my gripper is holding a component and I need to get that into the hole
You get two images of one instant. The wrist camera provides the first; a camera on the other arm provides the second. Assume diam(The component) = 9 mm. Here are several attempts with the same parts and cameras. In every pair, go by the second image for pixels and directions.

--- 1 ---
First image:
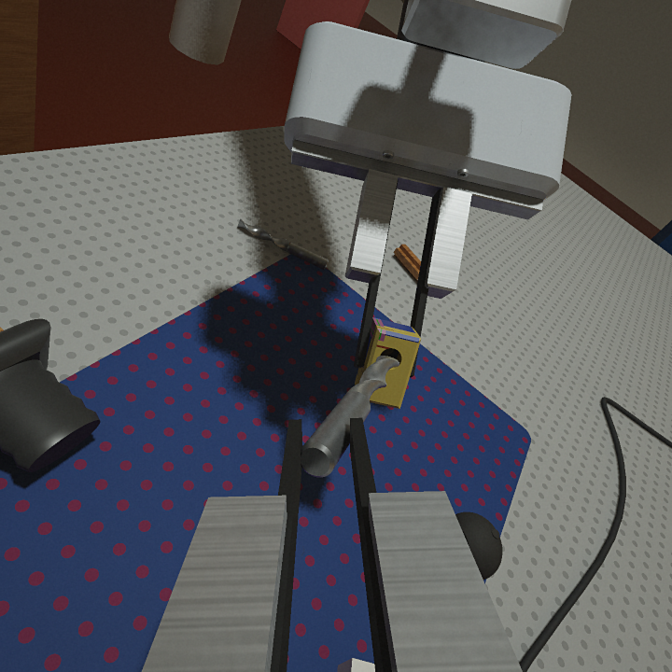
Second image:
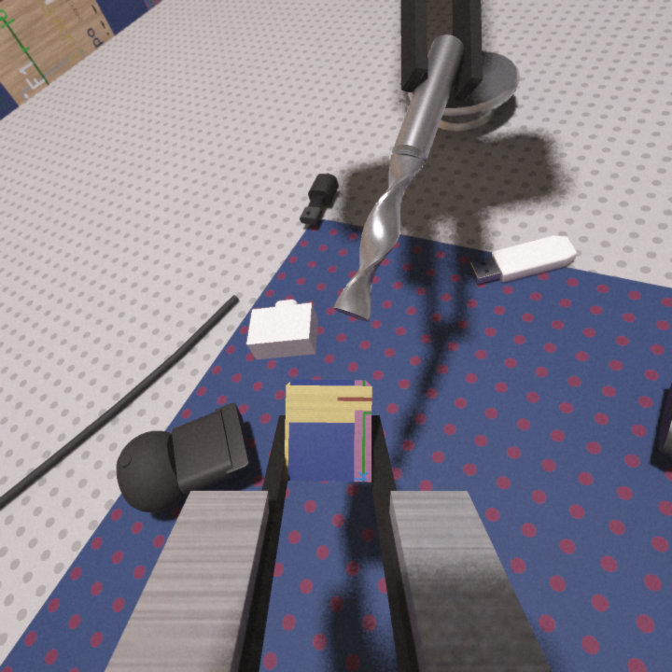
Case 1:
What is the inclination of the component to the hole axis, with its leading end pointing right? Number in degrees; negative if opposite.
-19.1

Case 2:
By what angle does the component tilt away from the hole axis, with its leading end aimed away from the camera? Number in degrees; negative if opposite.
-5.4

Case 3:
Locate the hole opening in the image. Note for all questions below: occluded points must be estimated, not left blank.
[333, 381]

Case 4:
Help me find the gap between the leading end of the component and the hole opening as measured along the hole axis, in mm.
15.5 mm

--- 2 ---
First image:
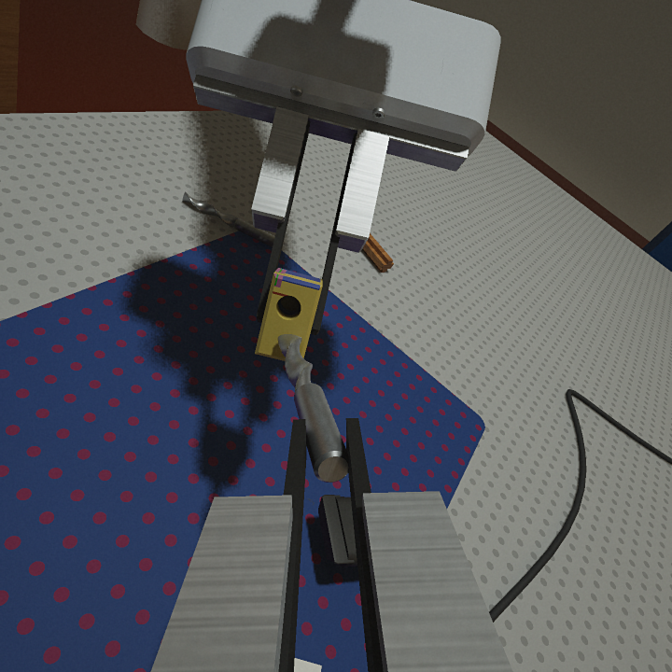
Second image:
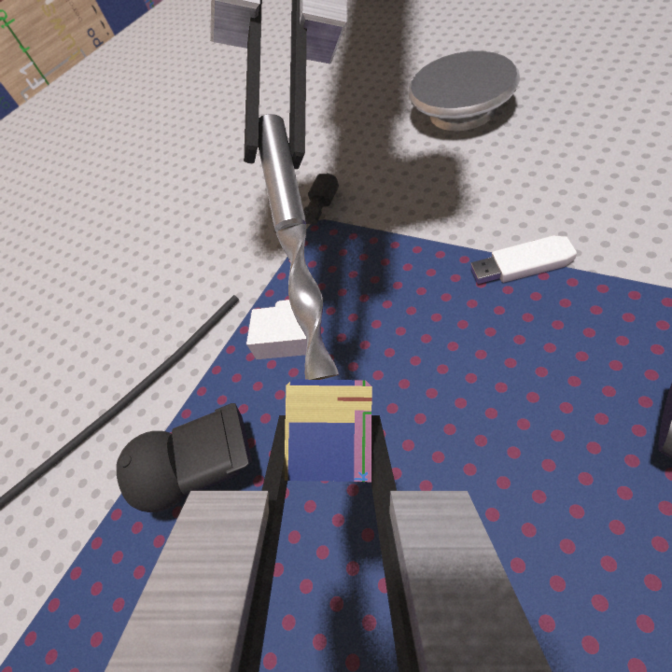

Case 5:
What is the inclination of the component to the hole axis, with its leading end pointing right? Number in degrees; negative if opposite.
+12.7

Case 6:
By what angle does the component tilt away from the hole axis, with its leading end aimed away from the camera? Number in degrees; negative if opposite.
-6.7

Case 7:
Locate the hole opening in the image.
[333, 381]

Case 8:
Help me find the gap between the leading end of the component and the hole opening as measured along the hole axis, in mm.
1.1 mm

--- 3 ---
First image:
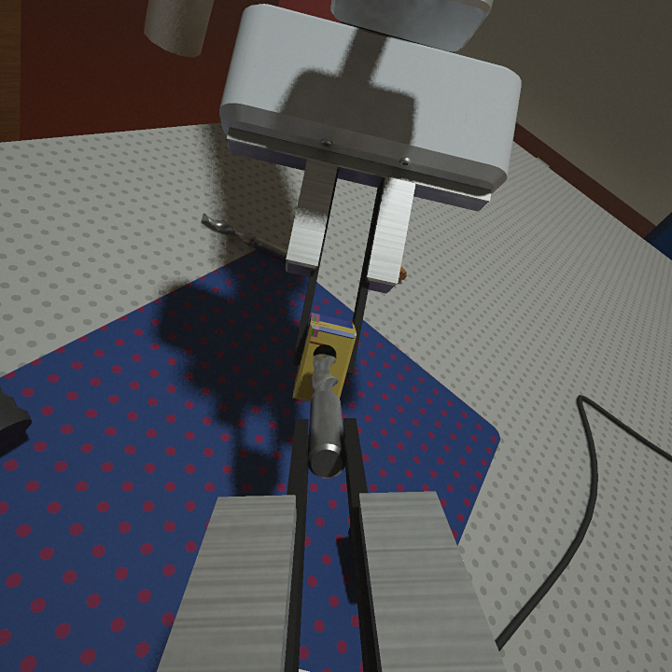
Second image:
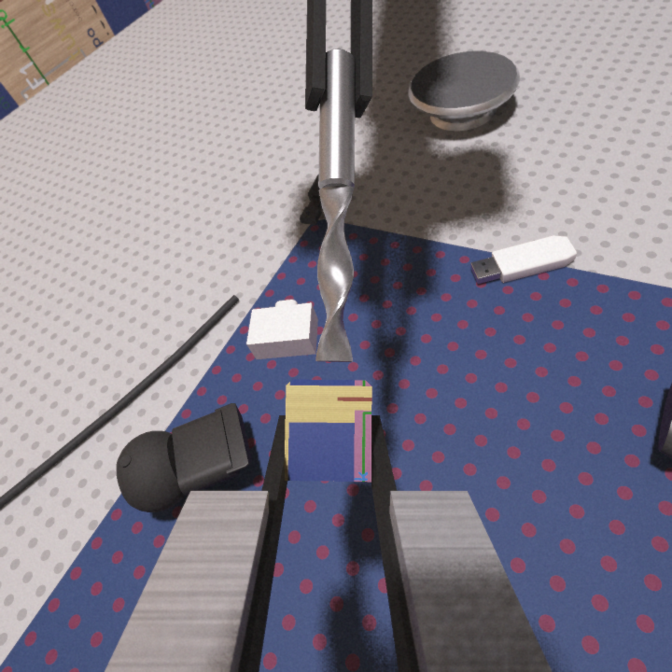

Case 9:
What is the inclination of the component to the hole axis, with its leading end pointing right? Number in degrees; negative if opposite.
0.0

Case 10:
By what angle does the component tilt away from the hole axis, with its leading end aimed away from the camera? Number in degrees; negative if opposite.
0.0

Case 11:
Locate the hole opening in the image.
[333, 381]

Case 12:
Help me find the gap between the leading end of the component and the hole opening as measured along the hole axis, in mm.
4.7 mm

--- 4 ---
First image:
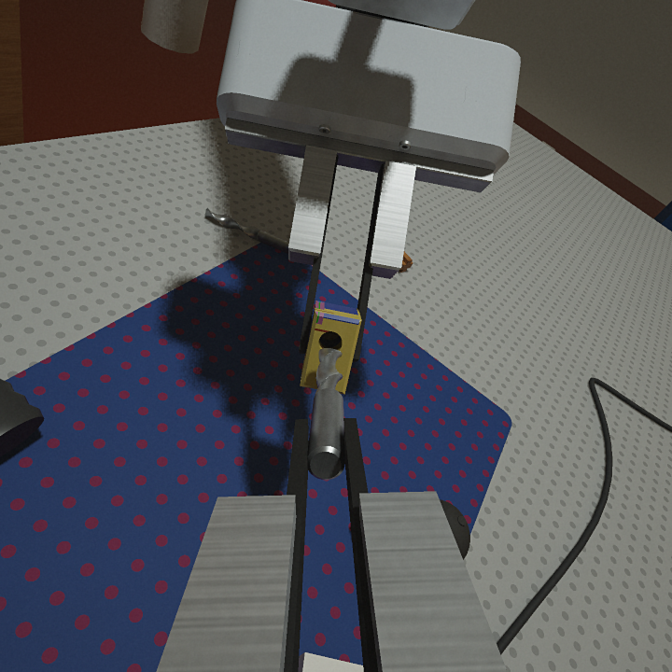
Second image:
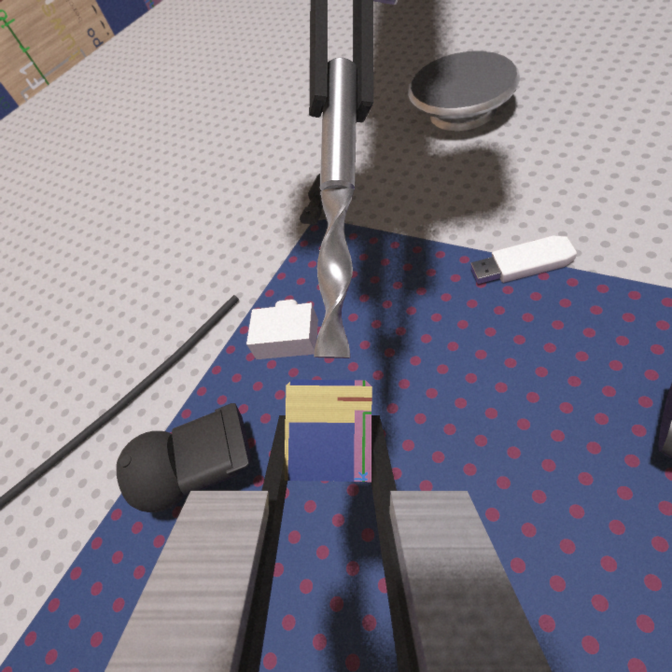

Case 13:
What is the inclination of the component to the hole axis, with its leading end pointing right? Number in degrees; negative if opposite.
-1.0

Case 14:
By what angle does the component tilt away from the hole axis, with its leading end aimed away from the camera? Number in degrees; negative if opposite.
-1.8

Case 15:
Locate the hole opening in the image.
[333, 381]

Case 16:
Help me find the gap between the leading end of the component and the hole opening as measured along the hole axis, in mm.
5.8 mm

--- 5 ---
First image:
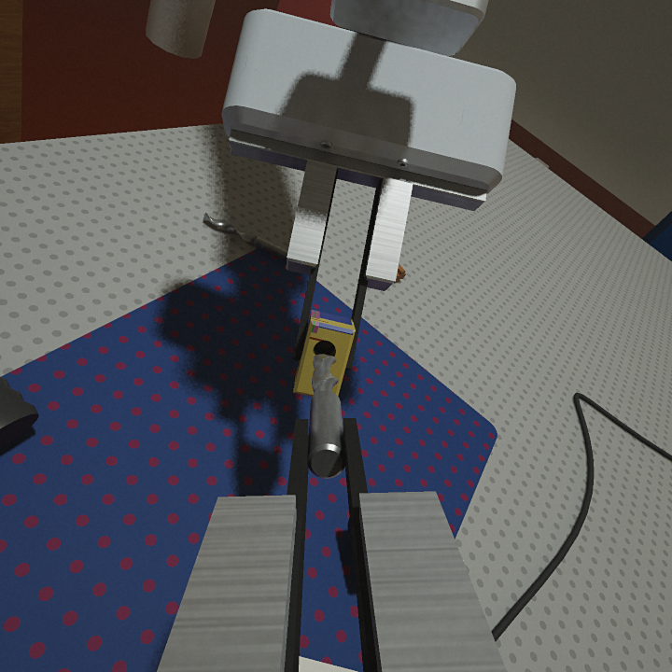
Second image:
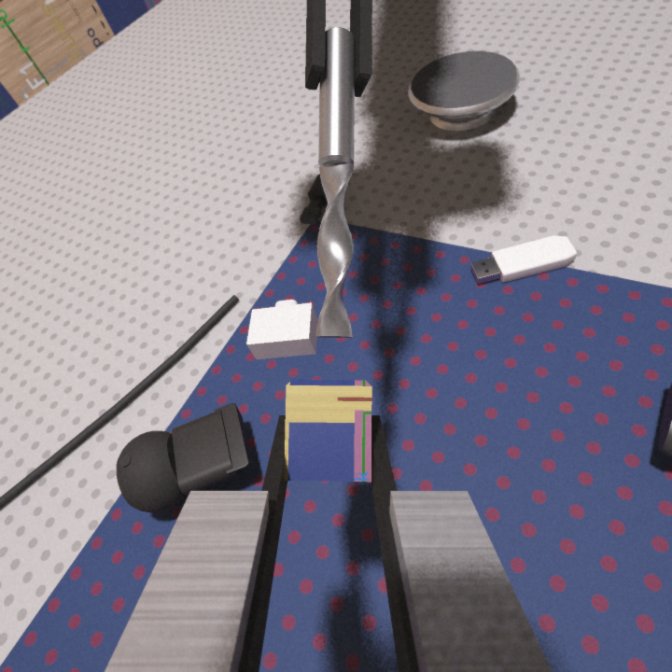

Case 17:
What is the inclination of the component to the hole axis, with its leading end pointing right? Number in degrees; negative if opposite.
0.0

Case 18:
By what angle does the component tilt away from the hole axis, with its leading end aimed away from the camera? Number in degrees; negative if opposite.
0.0

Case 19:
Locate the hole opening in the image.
[333, 381]

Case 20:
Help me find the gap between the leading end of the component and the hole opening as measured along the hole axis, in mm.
10.6 mm

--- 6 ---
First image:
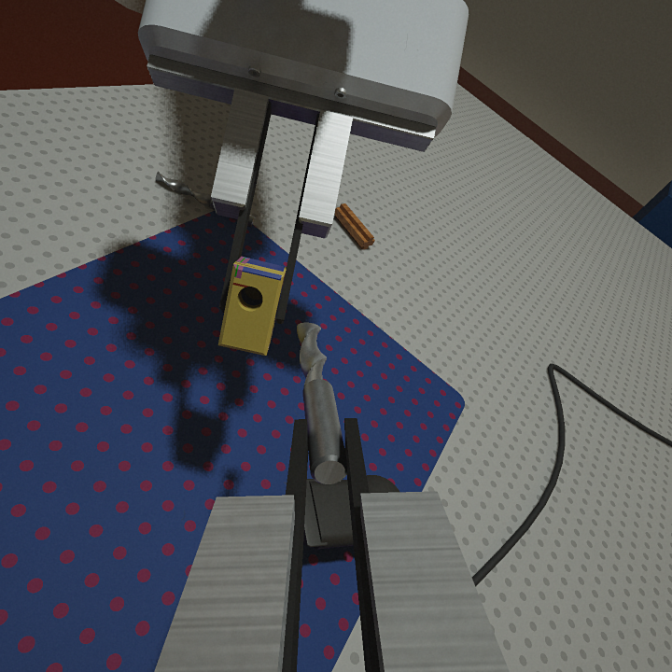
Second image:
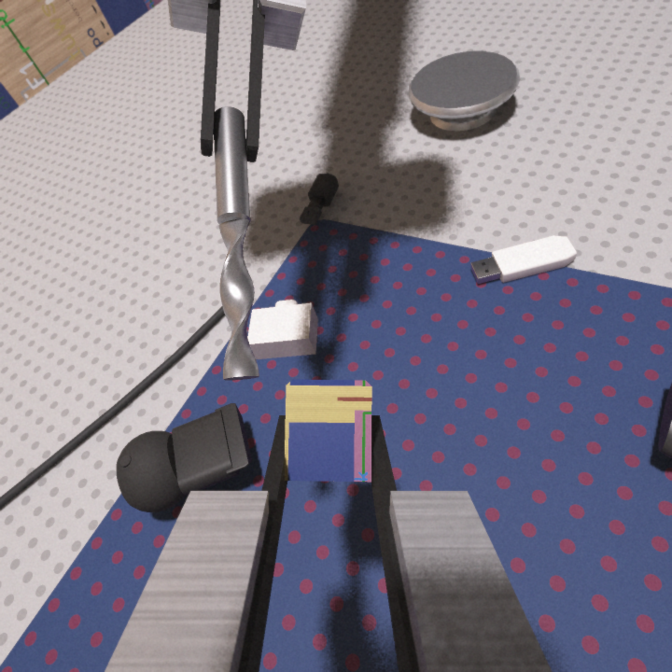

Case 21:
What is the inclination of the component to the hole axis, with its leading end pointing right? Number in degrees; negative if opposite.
+5.3

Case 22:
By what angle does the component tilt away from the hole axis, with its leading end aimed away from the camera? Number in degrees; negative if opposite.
-9.3

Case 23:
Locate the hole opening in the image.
[333, 381]

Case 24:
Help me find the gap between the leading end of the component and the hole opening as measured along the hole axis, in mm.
0.7 mm
